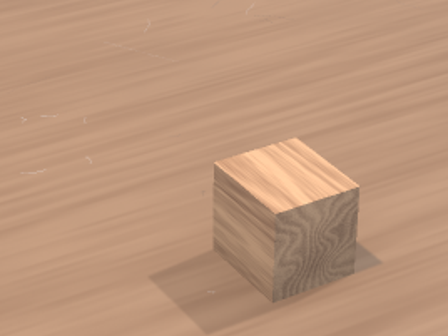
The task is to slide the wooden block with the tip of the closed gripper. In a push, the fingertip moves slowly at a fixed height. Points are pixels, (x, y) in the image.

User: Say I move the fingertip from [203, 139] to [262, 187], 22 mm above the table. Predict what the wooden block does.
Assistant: It slides along with almost no turn.

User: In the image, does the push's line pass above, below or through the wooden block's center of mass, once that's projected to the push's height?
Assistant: Through it

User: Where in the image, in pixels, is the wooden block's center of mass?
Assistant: [284, 218]

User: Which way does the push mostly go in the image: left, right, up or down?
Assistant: right
